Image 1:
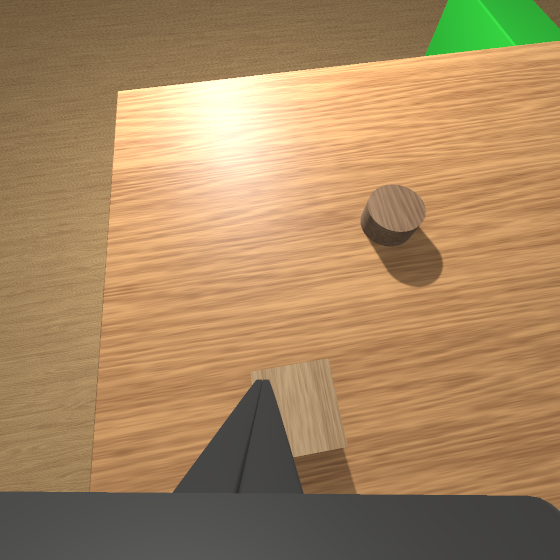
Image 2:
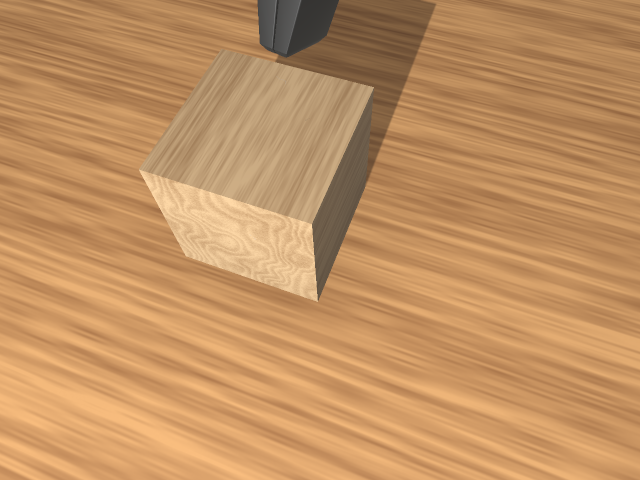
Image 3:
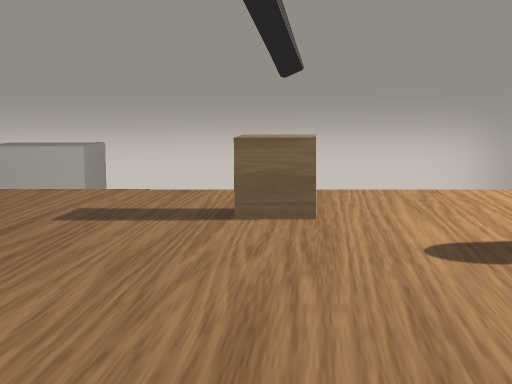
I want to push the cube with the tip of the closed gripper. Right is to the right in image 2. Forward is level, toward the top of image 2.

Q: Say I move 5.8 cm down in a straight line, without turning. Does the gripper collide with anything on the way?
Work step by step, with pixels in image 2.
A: Path of the gripper's tip: (293, 46) to (306, 192)
Height above the table: 10.2 cm to 4.4 cm
After 4.3 cm, a finger hits the cube at (316, 154).
Answer: Yes.
